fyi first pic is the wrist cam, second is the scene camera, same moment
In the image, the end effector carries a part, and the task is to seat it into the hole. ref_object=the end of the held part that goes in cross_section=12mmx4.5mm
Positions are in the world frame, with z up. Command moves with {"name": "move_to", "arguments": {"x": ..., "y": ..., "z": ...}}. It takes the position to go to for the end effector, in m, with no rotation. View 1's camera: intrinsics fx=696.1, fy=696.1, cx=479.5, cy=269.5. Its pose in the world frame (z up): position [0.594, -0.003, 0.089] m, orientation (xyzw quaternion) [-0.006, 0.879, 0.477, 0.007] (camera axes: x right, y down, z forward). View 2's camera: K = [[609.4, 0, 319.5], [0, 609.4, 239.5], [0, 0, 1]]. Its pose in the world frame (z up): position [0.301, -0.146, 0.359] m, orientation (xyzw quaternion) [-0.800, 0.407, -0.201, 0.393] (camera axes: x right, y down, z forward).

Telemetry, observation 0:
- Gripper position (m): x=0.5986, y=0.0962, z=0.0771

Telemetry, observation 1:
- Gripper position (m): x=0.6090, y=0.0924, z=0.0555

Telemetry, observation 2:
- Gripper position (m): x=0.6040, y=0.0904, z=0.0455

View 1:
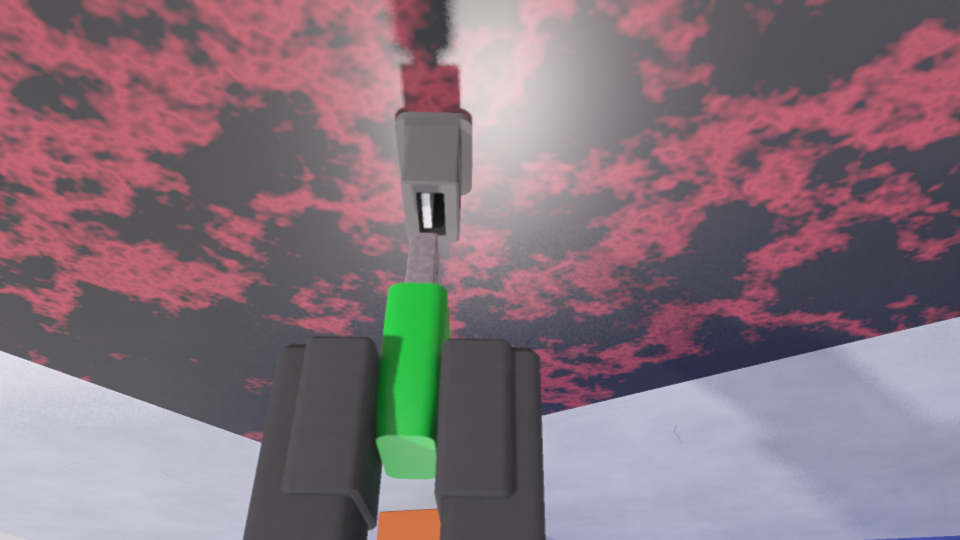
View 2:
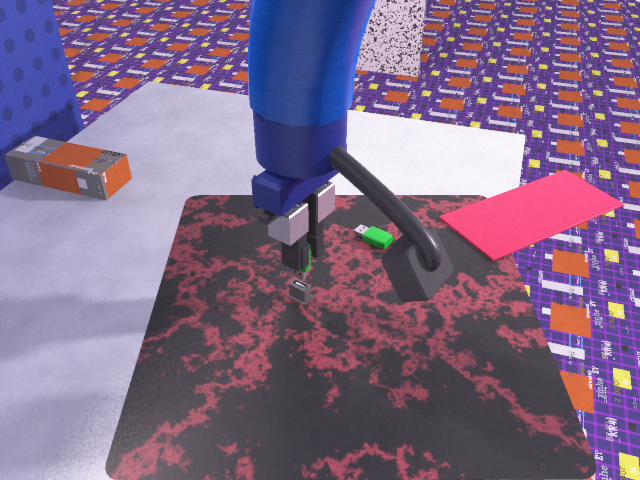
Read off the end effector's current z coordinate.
0.0455
